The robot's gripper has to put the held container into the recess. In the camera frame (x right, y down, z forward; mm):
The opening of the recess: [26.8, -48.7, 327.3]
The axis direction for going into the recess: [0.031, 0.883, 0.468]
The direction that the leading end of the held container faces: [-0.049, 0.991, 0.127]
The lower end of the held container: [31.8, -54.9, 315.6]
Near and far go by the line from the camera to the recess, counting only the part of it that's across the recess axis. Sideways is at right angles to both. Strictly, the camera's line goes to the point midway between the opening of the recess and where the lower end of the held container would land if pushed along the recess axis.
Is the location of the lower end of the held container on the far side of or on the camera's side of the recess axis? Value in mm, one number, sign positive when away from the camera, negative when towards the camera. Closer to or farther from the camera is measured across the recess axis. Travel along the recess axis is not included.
-7

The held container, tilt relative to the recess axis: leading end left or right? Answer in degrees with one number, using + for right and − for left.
-3

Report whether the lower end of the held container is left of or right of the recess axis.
Right

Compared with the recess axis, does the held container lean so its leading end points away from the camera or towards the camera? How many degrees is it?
Towards, 21 deg
